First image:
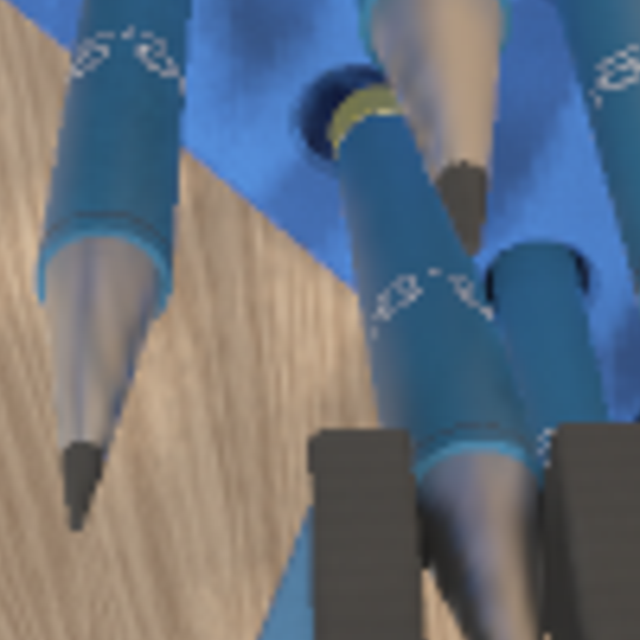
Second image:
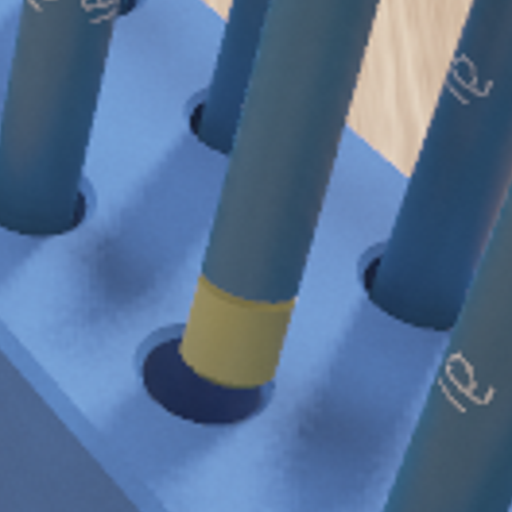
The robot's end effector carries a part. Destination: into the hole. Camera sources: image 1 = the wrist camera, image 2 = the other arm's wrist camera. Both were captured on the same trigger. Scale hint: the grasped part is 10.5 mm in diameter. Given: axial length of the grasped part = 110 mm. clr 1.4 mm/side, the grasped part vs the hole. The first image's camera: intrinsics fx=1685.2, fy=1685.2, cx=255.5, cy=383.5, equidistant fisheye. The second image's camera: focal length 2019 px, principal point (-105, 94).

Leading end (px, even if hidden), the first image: (377, 130)
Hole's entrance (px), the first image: (357, 123)
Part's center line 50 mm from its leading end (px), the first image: (422, 303)
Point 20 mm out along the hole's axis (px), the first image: (366, 231)
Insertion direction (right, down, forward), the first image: [0.00, -0.67, 0.74]
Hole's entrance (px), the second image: (204, 373)
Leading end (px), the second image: (225, 368)
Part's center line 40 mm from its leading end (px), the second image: (317, 26)
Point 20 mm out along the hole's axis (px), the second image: (243, 238)
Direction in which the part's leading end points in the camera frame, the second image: [-0.17, 0.92, 0.36]
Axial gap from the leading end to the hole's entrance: 1.4 mm
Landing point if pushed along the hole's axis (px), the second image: (223, 377)
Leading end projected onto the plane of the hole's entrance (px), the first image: (376, 123)
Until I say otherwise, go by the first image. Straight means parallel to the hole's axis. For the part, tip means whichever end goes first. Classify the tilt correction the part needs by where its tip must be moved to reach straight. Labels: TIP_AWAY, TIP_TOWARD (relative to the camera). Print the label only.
TIP_TOWARD
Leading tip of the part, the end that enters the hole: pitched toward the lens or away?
Away
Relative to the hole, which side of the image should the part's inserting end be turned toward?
Right
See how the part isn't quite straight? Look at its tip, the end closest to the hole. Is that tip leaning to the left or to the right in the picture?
Left
